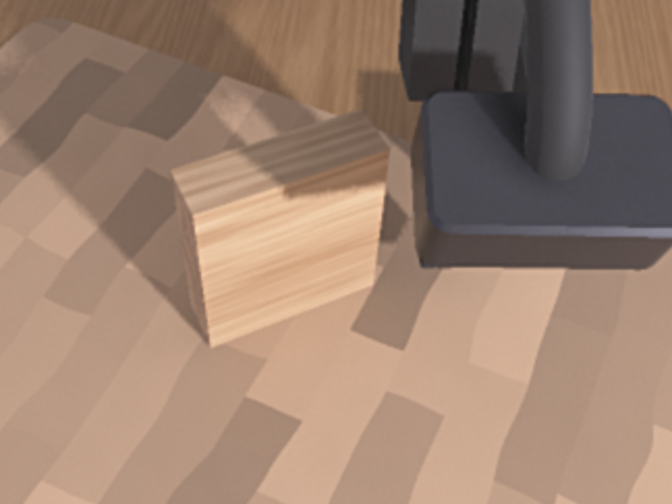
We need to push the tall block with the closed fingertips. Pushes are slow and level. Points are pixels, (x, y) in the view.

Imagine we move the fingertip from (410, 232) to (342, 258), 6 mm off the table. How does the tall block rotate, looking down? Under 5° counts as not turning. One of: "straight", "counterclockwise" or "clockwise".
straight
